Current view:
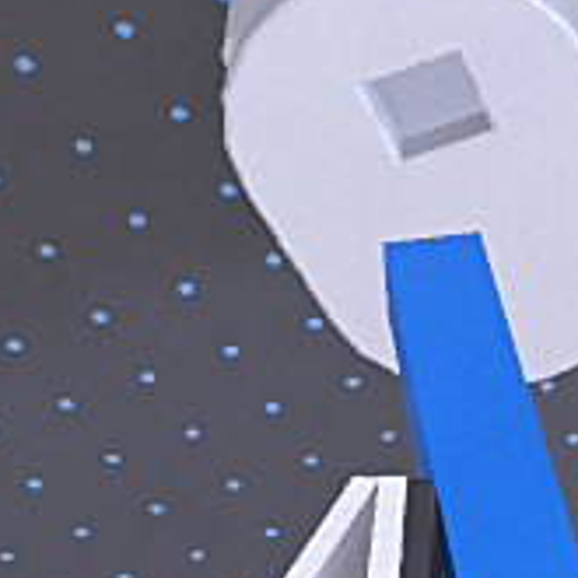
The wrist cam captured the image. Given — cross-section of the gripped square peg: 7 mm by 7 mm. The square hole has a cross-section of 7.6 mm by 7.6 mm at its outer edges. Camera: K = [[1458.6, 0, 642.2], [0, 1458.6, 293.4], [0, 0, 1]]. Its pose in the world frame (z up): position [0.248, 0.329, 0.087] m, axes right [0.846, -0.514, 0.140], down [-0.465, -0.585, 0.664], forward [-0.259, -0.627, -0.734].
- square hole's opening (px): (428, 110)
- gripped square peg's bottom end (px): (433, 274)
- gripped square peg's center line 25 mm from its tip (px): (497, 525)
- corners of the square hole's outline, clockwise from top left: (360, 88), (456, 54), (493, 132), (402, 164)
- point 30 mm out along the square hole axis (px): (444, 393)
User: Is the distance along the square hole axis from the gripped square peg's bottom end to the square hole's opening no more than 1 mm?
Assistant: no
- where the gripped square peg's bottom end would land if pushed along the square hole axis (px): (428, 181)
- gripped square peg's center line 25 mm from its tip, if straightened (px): (447, 544)
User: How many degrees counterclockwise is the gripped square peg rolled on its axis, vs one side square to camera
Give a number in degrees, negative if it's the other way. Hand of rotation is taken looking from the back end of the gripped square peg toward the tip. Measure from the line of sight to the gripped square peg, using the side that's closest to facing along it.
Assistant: -9
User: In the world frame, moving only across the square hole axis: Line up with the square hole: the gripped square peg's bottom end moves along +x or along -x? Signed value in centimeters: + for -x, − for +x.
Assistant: -0.40
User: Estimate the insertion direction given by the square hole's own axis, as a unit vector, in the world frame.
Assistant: [0.00, 0.00, -1.00]
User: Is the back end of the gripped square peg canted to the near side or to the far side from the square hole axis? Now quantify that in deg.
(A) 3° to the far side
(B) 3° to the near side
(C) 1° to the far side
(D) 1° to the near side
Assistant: B
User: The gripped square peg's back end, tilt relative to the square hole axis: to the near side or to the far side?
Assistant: near side
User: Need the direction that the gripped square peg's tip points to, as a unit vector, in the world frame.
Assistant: [-0.13, 0.03, -0.99]
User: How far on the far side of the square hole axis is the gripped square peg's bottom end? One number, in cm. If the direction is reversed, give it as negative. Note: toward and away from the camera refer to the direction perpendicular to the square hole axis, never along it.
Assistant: 0.67
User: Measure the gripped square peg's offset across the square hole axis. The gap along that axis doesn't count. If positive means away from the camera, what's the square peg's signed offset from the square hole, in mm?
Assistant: +6.7 mm
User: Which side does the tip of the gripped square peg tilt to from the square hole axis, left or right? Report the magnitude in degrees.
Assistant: left, 7°
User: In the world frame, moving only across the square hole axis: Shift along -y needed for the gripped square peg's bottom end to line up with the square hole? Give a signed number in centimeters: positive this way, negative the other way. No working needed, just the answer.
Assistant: -0.54
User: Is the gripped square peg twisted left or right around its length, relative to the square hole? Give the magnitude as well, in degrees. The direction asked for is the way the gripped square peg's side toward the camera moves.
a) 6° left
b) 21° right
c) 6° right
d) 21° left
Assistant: b
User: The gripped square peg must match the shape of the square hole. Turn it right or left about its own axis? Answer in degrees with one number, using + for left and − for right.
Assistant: 21
